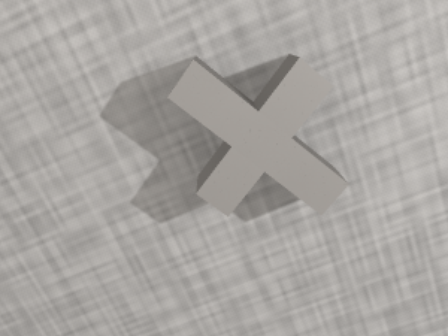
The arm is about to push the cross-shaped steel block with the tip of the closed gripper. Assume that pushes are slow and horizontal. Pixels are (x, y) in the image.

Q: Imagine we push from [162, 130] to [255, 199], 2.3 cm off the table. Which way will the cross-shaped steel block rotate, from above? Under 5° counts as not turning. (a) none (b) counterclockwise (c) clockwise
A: b
